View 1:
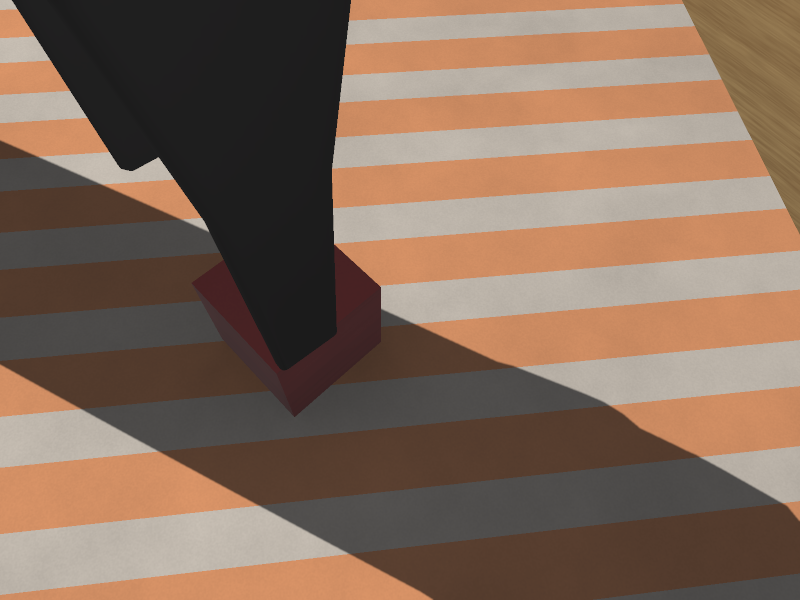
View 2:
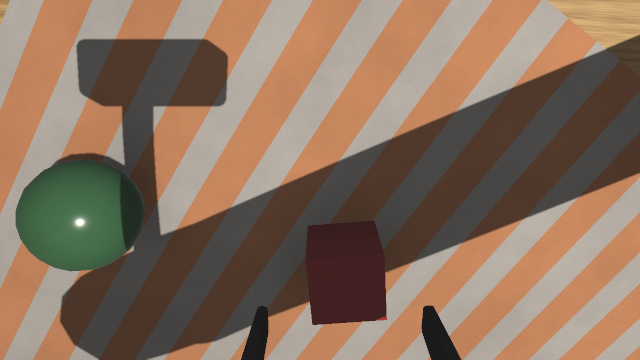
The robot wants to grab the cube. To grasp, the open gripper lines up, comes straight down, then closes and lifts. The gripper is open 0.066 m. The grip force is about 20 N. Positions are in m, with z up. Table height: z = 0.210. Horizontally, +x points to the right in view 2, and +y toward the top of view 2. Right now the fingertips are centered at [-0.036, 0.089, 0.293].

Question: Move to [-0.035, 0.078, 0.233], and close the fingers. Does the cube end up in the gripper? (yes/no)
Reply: yes

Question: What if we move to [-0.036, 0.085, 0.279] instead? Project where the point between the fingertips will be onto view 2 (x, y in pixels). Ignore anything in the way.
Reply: [343, 305]

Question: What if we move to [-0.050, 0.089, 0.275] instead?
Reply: [313, 293]

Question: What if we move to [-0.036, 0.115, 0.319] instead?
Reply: [351, 305]

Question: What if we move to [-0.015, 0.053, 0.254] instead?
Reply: [376, 327]

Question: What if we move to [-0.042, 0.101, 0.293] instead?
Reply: [330, 294]

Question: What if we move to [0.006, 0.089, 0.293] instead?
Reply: [442, 318]

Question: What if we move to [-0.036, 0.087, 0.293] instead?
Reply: [345, 322]
